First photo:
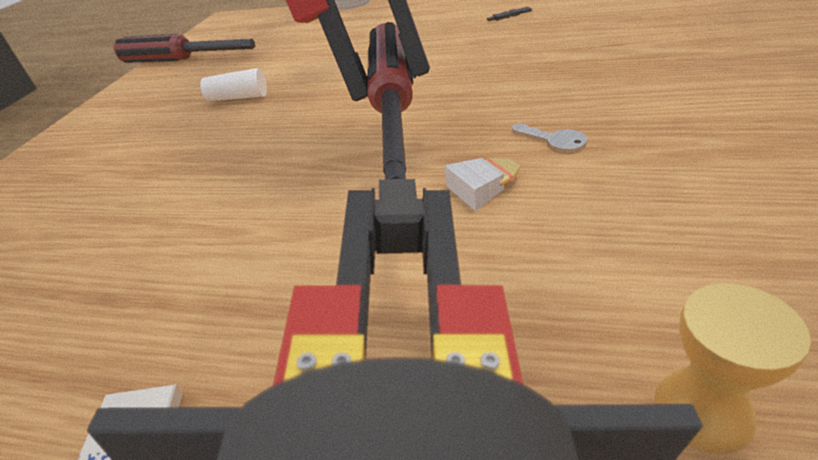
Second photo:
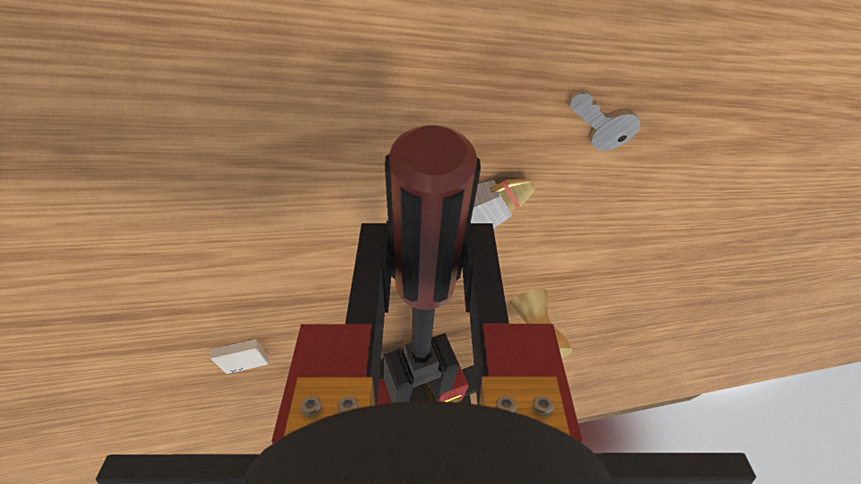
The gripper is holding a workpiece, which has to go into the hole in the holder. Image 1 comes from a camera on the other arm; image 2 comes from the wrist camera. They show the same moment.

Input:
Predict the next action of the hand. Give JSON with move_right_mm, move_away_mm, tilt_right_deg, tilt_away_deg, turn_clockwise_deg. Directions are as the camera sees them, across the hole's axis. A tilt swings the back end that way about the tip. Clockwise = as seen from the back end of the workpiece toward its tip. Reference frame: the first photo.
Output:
{"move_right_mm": 0.3, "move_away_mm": 0.1, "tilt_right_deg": 0, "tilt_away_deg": 0, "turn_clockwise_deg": 0}
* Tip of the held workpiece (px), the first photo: x=395, y=184
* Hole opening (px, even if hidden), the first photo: x=396, y=194
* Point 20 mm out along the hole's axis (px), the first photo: x=395, y=164
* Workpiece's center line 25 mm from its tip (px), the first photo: x=393, y=149
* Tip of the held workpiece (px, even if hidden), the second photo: x=421, y=349
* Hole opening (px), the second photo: x=421, y=353
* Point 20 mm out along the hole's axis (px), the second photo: x=422, y=339
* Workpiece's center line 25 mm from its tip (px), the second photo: x=422, y=331
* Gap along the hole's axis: 5.9 mm
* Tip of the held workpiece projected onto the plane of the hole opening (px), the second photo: x=420, y=353
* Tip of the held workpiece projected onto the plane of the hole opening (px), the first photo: x=396, y=194
